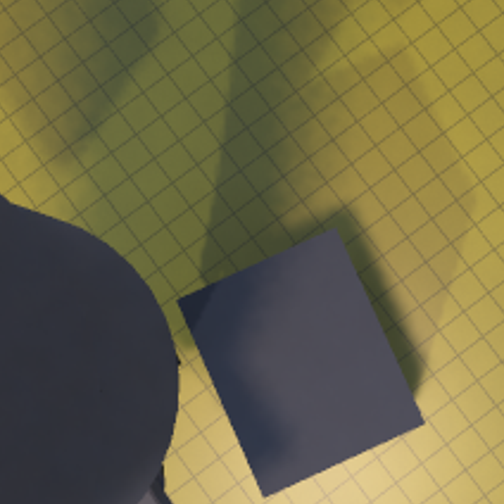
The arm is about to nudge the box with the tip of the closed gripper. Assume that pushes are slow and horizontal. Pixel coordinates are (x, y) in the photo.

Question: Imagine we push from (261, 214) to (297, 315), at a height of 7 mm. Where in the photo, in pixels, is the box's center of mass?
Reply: (307, 357)

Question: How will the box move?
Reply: It slides along with almost no turn.
